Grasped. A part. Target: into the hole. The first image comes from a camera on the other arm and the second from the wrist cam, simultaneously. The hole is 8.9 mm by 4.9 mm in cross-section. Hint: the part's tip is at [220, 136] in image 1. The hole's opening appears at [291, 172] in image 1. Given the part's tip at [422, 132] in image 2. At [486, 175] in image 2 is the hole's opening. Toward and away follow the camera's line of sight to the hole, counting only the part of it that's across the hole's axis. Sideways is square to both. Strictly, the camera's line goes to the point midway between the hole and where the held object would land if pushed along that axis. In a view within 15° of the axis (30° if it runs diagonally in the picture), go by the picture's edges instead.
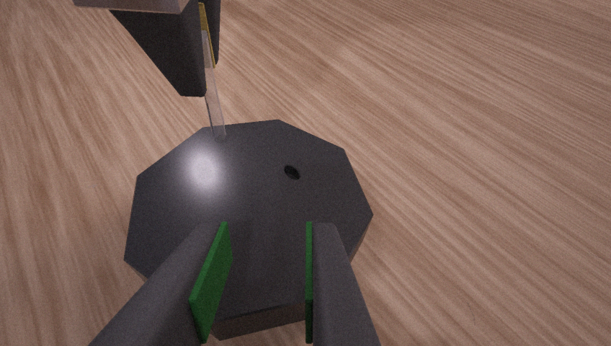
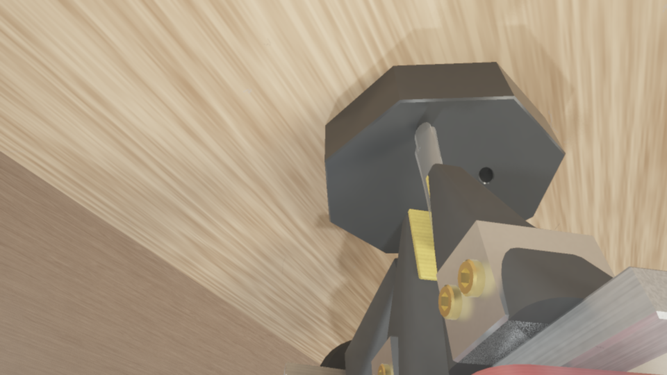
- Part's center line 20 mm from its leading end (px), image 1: [211, 97]
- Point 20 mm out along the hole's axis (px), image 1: [292, 135]
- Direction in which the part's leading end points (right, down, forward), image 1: [-0.06, 0.64, 0.76]
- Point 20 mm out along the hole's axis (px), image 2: [501, 217]
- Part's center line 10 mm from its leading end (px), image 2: [427, 152]
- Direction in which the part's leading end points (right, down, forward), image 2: [0.00, -0.73, 0.68]
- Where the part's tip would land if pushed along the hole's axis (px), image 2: [421, 127]
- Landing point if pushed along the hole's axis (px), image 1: [221, 140]

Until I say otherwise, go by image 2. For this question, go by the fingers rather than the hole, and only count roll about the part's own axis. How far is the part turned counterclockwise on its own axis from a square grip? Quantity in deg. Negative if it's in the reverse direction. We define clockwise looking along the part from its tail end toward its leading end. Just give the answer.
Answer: 0

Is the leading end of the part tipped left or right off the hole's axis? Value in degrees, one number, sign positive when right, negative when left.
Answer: 0

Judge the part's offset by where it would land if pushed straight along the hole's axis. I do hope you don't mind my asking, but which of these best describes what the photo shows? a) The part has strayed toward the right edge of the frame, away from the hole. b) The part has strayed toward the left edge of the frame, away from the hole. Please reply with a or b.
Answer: b

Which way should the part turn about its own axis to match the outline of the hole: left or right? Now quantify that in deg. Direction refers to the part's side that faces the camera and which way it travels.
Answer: 36° left

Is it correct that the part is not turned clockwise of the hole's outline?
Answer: No

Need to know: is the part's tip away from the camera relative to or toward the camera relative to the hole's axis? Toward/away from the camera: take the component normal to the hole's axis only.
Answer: Toward

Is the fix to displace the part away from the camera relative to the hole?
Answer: Yes
